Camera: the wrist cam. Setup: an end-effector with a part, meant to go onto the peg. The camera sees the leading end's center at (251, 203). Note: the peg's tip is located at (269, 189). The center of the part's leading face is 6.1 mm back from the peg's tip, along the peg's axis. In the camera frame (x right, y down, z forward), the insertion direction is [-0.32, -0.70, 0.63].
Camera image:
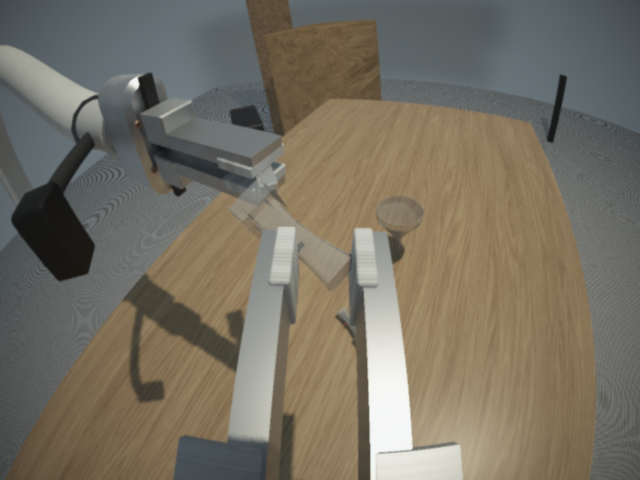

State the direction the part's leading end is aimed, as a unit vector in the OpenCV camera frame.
[-0.70, -0.52, 0.49]

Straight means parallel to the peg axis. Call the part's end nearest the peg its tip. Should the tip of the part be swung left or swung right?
It should be swung right.

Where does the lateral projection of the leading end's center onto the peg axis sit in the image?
(272, 198)

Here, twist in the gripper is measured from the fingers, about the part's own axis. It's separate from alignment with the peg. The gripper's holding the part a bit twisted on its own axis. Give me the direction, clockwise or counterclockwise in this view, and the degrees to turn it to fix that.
Clockwise, 23.6°

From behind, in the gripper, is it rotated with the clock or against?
against

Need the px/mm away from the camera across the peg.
1.8

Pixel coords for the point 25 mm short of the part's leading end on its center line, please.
(290, 233)

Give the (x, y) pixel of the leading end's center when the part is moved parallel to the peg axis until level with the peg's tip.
(248, 194)

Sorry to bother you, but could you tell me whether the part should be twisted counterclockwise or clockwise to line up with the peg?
Clockwise

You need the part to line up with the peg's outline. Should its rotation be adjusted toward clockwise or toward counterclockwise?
It should be adjusted toward clockwise.

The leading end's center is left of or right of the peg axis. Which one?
left

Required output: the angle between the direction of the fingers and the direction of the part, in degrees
45.9

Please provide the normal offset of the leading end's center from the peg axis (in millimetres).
9.0
